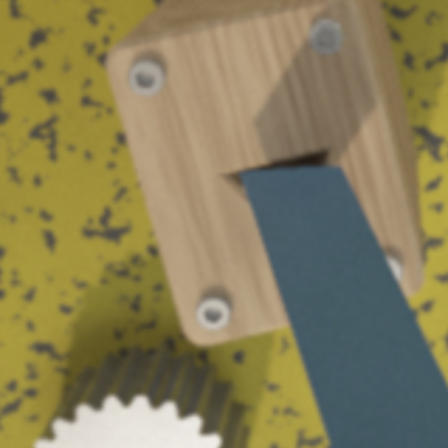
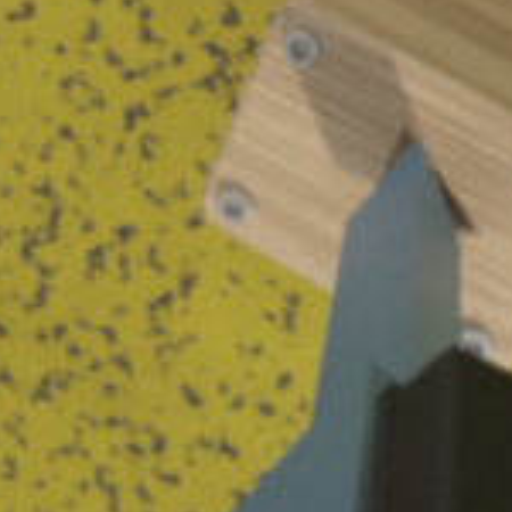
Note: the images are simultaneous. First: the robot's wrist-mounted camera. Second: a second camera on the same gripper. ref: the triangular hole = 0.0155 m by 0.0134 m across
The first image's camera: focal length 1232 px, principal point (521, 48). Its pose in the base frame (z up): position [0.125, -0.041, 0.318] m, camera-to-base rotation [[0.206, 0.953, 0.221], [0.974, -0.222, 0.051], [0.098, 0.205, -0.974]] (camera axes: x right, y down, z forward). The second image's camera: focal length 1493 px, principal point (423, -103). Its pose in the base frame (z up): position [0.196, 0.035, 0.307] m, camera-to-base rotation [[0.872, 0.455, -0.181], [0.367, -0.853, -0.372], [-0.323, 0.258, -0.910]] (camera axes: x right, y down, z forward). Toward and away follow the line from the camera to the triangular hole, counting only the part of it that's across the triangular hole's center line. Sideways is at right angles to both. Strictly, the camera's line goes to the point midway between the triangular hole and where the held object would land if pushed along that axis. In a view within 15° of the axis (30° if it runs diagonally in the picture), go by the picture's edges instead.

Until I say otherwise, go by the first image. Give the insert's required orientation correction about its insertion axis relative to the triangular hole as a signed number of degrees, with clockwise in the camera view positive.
-17°
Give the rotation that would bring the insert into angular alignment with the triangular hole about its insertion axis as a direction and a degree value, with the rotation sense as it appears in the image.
anticlockwise 17 deg
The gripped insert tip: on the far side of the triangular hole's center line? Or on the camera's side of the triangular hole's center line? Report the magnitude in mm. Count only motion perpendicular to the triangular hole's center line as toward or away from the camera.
0.6 mm to the camera's side
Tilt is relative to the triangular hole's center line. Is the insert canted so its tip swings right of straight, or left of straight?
Left
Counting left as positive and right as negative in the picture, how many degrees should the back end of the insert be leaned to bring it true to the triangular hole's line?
18°
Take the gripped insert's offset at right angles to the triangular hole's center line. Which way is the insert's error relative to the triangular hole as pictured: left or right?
Right
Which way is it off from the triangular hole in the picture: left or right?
Right
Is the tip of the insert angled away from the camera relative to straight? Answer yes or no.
no
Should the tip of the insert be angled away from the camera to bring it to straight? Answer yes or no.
yes
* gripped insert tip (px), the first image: (289, 194)
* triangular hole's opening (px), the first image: (285, 191)
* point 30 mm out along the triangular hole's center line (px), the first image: (263, 268)
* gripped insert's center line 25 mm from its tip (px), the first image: (326, 289)
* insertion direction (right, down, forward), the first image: [-0.10, -0.20, 0.97]
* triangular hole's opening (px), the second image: (414, 196)
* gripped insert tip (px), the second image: (408, 200)
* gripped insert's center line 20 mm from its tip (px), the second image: (404, 265)
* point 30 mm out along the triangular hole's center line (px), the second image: (324, 316)
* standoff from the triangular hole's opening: 2.8 mm
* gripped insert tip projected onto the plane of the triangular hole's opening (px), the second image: (416, 190)
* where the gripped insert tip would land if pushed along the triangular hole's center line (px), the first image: (291, 188)
